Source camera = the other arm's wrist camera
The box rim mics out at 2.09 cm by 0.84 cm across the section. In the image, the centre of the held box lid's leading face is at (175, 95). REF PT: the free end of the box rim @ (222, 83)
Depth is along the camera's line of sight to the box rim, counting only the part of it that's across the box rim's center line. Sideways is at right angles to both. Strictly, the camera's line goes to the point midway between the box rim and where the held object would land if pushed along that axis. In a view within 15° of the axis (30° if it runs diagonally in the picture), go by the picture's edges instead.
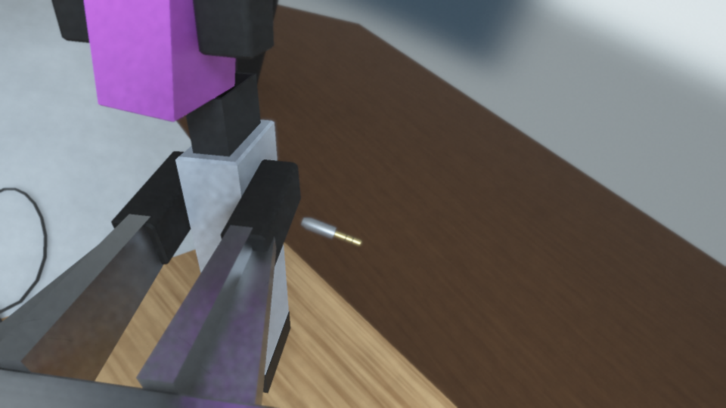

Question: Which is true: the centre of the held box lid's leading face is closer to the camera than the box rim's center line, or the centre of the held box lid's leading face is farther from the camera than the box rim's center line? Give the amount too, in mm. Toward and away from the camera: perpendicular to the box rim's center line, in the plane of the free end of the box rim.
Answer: 12 mm closer
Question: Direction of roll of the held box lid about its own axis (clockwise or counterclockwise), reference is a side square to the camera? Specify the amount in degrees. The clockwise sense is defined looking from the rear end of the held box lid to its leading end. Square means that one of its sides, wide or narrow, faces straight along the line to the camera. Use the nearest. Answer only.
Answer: 28.7° clockwise
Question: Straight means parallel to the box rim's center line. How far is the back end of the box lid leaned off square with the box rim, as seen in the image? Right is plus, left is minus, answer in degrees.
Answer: 8.6°
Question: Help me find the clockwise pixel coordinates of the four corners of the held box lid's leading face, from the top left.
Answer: (98, 105), (176, 73), (234, 87), (174, 123)
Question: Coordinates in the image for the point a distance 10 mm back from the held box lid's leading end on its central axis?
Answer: (173, 41)
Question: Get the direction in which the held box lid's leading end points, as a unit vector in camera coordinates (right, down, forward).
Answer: [-0.19, 0.85, 0.50]
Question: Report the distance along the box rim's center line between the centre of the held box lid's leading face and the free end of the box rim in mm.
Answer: 2 mm
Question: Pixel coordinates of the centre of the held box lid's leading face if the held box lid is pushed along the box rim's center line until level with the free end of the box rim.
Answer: (177, 104)
